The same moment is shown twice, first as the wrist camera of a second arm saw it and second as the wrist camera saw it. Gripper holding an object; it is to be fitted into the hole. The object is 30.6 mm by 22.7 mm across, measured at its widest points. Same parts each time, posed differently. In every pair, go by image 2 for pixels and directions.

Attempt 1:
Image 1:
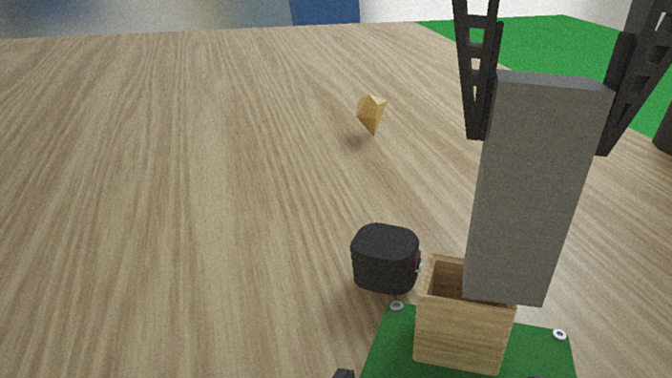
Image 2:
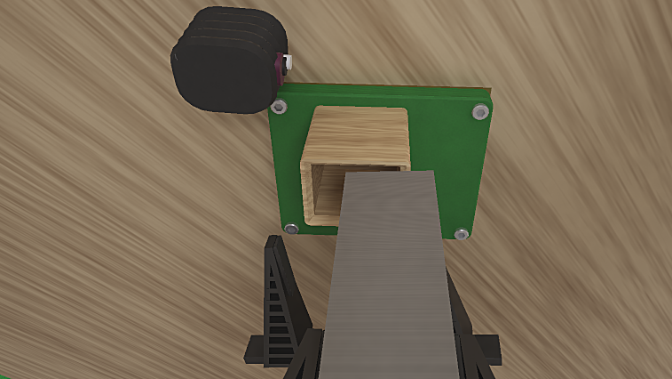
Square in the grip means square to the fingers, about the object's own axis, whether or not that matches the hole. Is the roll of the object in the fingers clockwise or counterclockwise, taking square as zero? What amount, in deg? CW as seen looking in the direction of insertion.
counterclockwise, 3°
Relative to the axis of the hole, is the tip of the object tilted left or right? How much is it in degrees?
0°
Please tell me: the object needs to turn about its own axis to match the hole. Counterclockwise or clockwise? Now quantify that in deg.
clockwise, 3°
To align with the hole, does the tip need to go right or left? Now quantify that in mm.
left, 12.7 mm

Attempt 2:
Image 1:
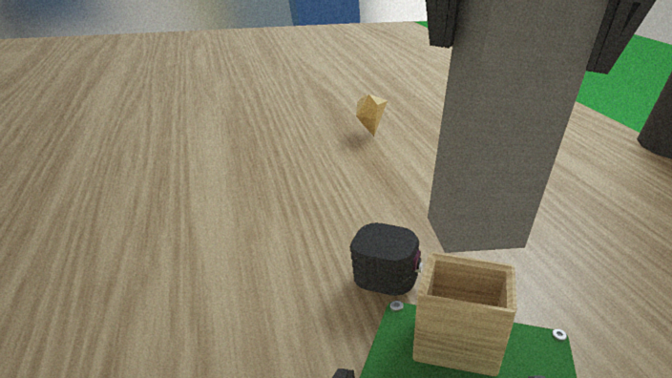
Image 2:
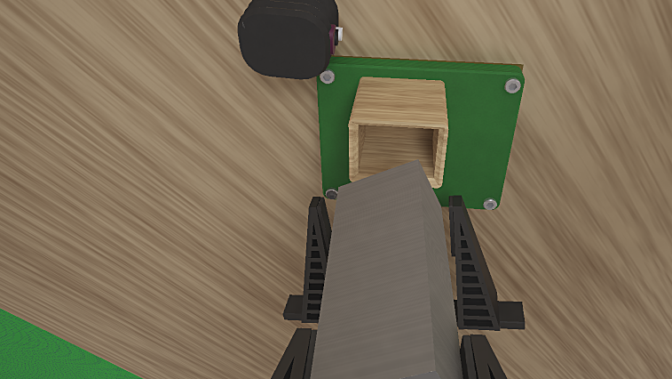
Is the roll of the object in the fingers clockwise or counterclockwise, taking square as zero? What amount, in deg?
counterclockwise, 25°
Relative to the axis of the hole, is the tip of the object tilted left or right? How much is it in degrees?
left, 3°
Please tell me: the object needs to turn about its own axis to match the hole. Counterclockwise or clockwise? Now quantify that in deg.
clockwise, 25°
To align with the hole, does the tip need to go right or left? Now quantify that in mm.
right, 1.1 mm

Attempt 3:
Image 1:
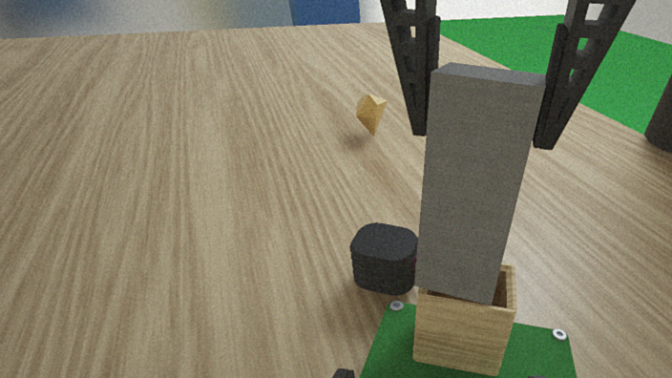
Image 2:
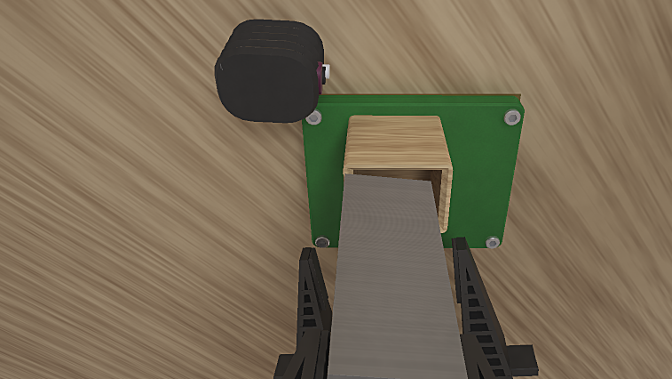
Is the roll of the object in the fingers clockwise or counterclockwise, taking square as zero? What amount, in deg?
clockwise, 5°
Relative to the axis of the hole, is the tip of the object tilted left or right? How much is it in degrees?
0°
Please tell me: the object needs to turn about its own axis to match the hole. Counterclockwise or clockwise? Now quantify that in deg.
counterclockwise, 6°
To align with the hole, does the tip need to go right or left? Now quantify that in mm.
right, 4.7 mm
